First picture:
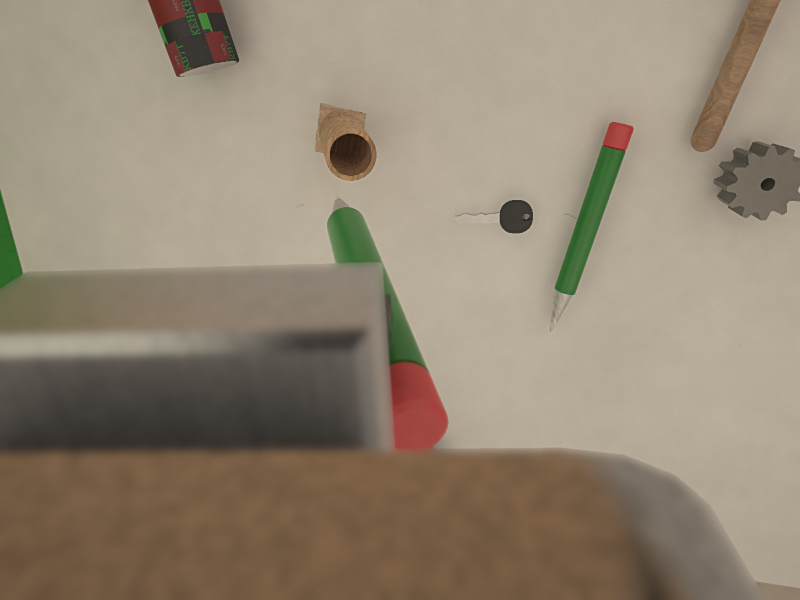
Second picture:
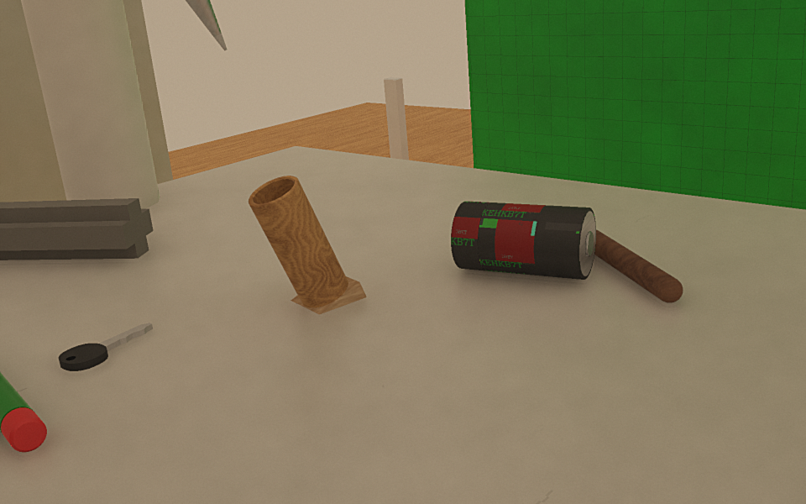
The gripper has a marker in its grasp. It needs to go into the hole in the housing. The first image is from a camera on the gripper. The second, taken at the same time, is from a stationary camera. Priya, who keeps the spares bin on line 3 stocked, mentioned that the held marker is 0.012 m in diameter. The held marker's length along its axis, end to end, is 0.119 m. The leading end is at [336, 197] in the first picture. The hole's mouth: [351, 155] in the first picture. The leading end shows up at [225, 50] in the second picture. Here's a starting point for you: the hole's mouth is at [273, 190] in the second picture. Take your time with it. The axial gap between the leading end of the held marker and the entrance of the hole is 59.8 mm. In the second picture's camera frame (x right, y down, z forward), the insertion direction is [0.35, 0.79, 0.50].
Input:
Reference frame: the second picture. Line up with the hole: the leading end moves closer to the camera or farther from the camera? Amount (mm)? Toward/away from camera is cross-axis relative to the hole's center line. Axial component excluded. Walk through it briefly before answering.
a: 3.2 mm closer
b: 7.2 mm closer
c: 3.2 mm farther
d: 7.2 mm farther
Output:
The second picture: leading end at [225, 50], hole at [273, 190]
The first picture: leading end at [336, 197], hole at [351, 155]
Let g be the gap along the axis, d the offset away from the second picture's camera, and s the offset to the right in the second picture
s ≈ 8.6 mm
In the second picture it looks 57.9 mm out along the axis: 0.92 g + 0.39 d - 0.01 s = 57.9
In the first picture it looks -10.7 mm across the axis (right is positive): -0.83 d - 0.55 s = -10.7
Solving: g = 60.0 mm, d = 7.2 mm
Answer: b
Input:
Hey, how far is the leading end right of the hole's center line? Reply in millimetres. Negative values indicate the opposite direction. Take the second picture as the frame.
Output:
+8.6
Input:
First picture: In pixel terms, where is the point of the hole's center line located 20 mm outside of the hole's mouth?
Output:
[355, 165]
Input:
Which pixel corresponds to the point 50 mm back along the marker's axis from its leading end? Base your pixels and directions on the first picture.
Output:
[356, 255]
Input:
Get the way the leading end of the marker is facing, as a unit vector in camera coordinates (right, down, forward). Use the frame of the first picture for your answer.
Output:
[-0.21, -0.48, 0.85]
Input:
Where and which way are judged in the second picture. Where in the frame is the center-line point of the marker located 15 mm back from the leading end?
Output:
[206, 15]
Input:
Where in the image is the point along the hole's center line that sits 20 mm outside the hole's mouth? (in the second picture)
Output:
[252, 150]
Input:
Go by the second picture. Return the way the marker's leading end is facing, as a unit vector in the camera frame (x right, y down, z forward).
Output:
[0.38, 0.78, 0.50]
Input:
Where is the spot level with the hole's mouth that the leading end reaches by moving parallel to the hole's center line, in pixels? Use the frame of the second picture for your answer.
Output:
[288, 175]
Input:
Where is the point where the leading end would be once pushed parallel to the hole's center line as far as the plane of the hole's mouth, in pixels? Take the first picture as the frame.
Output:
[326, 158]
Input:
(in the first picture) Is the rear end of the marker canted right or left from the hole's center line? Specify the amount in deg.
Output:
right, 1°
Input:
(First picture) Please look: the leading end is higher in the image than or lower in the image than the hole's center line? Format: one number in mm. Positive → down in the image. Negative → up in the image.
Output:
+1.1
